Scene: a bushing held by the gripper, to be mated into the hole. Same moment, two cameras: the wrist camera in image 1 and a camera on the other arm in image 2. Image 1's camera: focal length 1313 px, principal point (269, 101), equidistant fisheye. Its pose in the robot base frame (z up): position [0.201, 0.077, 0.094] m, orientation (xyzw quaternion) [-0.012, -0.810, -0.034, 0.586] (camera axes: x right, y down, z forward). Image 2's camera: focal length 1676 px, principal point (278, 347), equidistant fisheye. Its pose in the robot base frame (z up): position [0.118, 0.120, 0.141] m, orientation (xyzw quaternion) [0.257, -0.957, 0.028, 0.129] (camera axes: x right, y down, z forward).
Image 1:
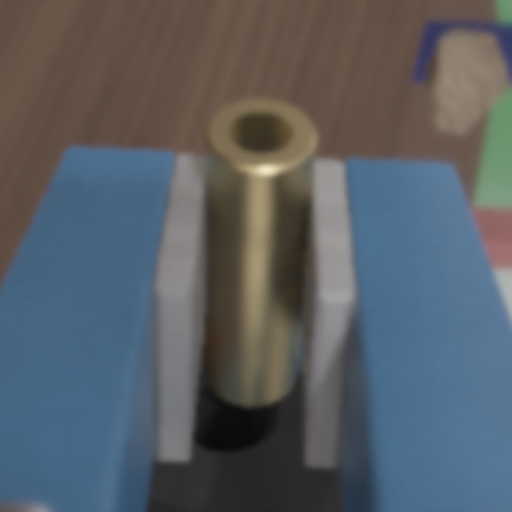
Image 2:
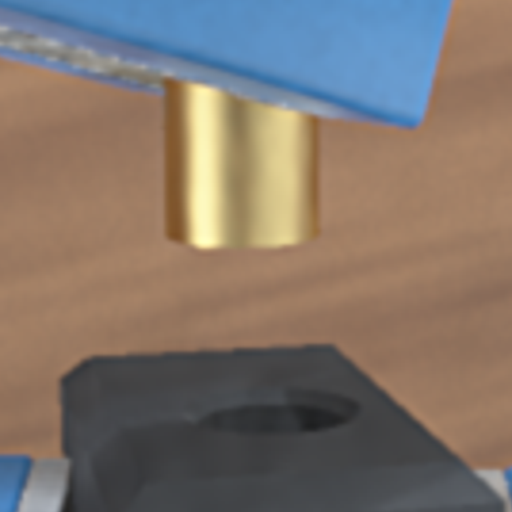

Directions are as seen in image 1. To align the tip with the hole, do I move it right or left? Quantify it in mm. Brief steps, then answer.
Tip at (251, 368), hole at (225, 412)
Gap along the axis ≈ 9.8 mm
Pushed straight in, it lands at (248, 438)
Its miss has a component of 23.0 px right
Scale that way ≈ 11.34 px/mm
Offset = 23.0 / 11.34 = 2.0 mm
So: 2.0 mm left

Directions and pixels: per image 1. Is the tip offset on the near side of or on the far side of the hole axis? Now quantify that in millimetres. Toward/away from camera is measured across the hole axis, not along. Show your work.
Image 1: tip at (251, 368), hole at (225, 412)
Image 2: tip at (242, 234), hole at (272, 409)
Let g be the gap along the axis, d the offset away from image 1's camera, and s the offset to the right in image 1
s ≈ 2.0 mm
In image 1 it looks 3.6 mm out along the axis: 0.6 g + 0.8 d - 0.01 s = 3.6
In image 2 it looks 8.7 mm out along the axis: 0.97 g + 0.13 d - 0.22 s = 8.7
Solving: g = 9.8 mm, d = -2.8 mm
So: 2.8 mm to the near side
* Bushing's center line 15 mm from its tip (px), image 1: (256, 241)
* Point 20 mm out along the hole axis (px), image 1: (229, 257)
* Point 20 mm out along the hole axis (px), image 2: (269, 26)
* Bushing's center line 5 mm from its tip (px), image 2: (241, 134)
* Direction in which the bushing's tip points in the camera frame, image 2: [0.01, 0.97, 0.22]
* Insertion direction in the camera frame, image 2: [0.01, 0.97, 0.22]
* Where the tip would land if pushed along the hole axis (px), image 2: (244, 426)
